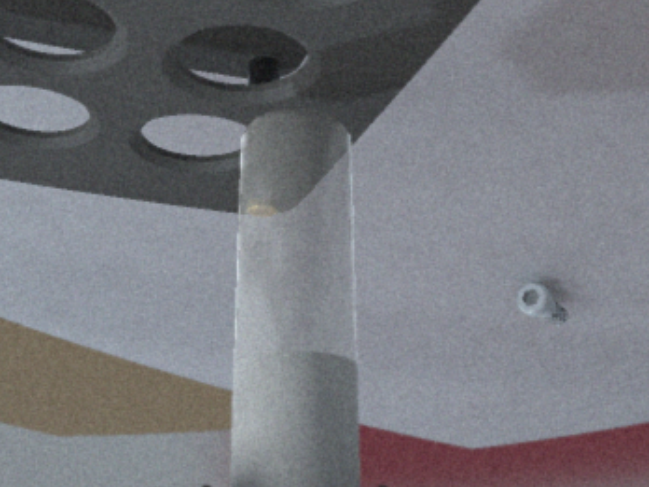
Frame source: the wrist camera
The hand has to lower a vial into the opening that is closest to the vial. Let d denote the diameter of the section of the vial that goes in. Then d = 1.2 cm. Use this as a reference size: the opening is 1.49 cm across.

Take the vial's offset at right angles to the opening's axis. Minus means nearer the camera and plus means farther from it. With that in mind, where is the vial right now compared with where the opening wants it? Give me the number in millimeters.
+3.5 mm
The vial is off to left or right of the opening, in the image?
Right
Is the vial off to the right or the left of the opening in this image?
The right
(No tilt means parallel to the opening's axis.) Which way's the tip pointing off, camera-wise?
Away from the camera.
